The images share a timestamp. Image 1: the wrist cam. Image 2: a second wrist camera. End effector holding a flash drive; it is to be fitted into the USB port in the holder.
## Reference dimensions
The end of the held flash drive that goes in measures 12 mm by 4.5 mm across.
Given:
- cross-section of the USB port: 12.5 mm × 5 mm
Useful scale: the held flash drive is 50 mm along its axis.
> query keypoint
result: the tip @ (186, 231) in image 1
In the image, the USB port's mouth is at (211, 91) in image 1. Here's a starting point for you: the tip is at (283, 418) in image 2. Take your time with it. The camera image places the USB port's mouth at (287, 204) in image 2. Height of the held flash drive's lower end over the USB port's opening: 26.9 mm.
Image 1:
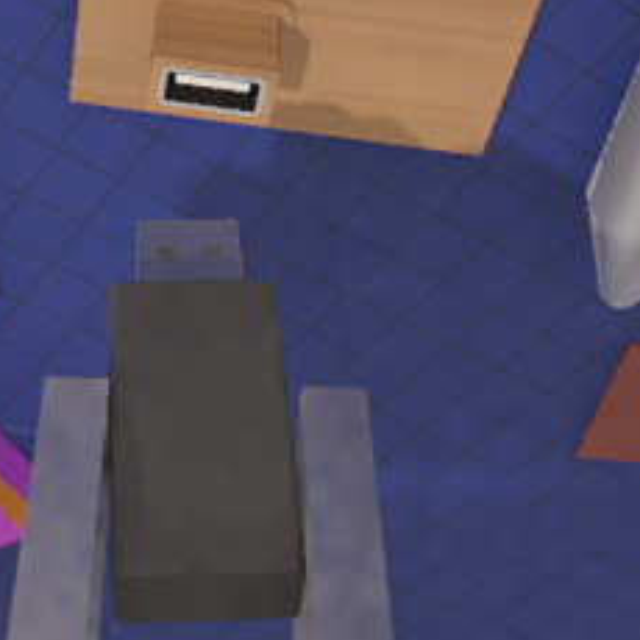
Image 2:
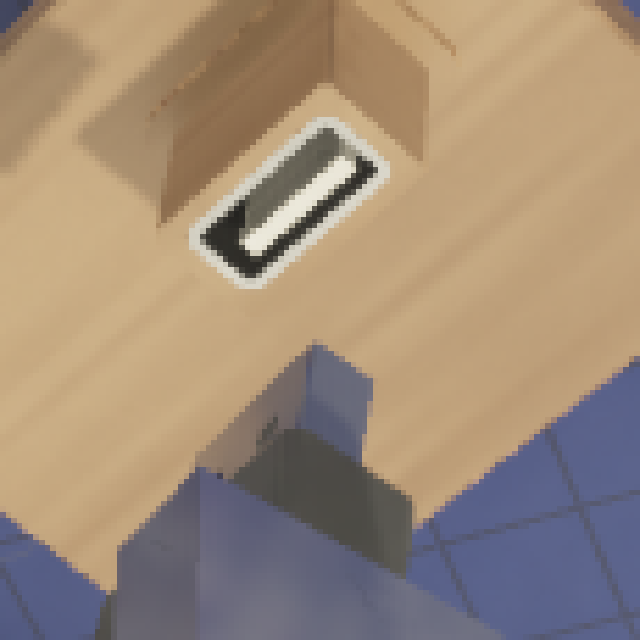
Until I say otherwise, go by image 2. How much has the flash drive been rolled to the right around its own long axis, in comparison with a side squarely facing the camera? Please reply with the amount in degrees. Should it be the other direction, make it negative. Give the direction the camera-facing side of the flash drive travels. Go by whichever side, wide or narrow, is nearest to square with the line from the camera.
28

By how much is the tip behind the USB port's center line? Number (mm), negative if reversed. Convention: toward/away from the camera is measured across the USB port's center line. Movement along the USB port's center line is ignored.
-2.0

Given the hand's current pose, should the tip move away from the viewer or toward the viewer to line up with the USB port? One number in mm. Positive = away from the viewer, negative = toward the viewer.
2.0

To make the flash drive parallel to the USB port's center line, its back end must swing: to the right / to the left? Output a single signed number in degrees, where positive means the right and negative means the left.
3

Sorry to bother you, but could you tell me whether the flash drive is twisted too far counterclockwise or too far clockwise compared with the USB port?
Counterclockwise

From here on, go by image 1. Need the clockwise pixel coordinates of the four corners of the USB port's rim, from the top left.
(167, 70), (261, 83), (254, 112), (162, 100)

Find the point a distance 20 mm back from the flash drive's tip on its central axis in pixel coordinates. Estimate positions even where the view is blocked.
(194, 359)

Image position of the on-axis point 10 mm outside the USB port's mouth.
(209, 140)

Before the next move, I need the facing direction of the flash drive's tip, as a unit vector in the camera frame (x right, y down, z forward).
[-0.05, -0.74, 0.67]

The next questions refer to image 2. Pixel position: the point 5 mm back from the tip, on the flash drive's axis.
(272, 473)

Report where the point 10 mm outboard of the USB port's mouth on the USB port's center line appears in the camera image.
(277, 286)

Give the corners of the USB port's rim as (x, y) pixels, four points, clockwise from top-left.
(195, 237), (326, 122), (381, 170), (250, 282)

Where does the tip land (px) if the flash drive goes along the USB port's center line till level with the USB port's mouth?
(309, 181)

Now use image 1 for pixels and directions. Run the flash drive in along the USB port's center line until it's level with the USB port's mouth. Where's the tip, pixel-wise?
(194, 90)
